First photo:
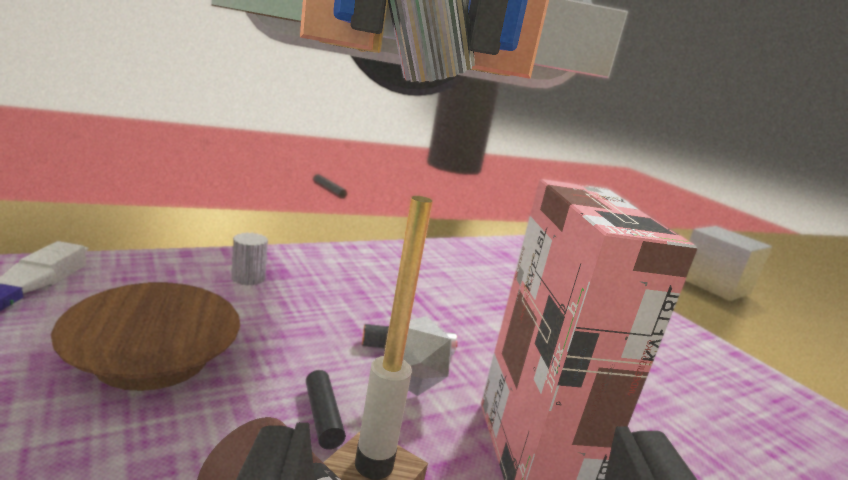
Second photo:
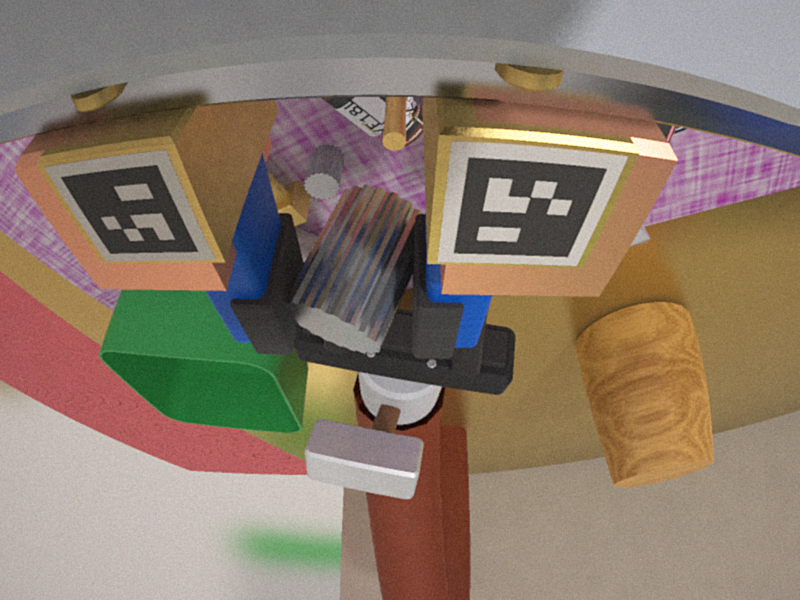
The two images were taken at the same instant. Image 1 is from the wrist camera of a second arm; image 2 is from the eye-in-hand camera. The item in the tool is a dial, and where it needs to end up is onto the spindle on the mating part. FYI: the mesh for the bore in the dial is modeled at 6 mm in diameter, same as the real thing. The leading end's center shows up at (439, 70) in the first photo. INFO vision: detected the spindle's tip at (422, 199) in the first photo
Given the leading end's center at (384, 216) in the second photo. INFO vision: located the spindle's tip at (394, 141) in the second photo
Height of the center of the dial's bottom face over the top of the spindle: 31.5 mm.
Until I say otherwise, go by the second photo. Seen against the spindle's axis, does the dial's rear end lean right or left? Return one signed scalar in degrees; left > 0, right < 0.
20

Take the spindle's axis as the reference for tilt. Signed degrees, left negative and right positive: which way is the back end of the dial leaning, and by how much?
-20°

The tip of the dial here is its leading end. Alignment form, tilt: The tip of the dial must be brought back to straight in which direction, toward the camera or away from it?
The tip must be brought back 12° away from the camera.

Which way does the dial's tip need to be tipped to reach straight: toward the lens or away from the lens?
Away from the lens, by 12°.

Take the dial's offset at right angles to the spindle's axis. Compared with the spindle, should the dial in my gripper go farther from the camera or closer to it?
It should go farther from the camera.

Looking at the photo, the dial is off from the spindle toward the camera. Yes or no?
Yes
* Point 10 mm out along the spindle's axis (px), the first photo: (428, 161)
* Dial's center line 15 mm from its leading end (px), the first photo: (428, 4)
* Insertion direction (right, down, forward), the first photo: [-0.17, 0.92, 0.36]
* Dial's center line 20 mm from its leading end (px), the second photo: (339, 310)
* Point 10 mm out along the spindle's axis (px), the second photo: (392, 167)
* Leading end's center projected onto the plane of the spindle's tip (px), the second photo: (390, 121)
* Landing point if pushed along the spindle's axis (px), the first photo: (417, 192)

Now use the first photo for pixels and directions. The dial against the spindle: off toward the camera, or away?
away

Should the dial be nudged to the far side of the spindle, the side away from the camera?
No
